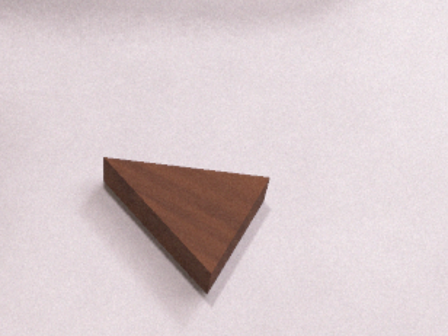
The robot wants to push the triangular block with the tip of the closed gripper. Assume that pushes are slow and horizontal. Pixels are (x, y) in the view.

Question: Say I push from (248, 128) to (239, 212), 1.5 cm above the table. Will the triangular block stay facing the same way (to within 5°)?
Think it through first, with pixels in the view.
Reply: In the view, it goes mostly down.
The center of mass is at (192, 213).
The push's line passes right of the center of mass.
Pushing down, right of the center of mass, turns it clockwise.
Answer: No.
